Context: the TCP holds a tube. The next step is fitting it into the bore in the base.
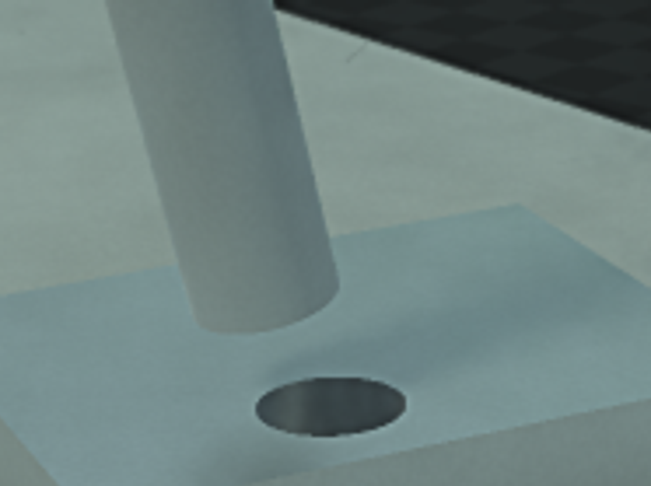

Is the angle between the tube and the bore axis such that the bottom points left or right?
Right

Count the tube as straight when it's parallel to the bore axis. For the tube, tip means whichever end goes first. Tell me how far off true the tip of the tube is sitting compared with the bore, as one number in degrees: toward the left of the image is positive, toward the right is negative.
-10°

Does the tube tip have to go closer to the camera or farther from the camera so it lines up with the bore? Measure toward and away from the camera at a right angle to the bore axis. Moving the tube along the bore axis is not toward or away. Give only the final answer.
Closer

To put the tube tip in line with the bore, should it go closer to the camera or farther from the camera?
Closer
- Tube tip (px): x=265, y=297
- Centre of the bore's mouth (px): x=331, y=406
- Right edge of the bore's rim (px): x=406, y=402
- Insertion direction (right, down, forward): [0.01, 0.85, 0.53]
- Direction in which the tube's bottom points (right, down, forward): [0.17, 0.78, 0.61]
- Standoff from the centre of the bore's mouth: 11.8 mm
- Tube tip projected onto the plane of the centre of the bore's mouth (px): x=272, y=397
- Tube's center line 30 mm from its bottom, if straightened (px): x=246, y=23
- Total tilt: 11 degrees
